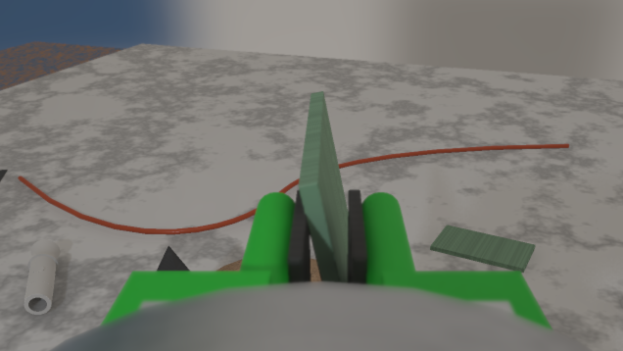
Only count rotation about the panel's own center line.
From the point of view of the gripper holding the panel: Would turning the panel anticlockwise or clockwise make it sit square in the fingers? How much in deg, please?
11° clockwise

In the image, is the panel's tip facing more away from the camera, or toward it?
Away

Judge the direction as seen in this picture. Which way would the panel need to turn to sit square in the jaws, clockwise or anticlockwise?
Clockwise

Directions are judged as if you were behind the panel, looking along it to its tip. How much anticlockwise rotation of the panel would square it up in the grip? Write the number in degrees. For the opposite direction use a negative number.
-11
